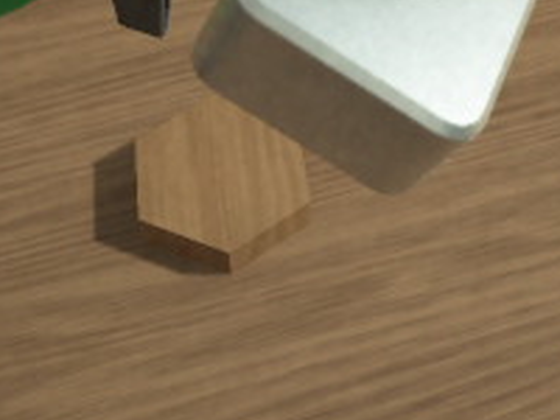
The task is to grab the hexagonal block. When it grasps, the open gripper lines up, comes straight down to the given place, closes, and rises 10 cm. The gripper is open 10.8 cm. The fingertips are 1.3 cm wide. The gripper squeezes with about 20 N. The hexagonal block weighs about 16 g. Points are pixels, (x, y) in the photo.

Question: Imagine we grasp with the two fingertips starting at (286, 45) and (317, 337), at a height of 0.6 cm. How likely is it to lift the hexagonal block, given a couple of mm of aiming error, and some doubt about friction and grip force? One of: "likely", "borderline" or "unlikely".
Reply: borderline
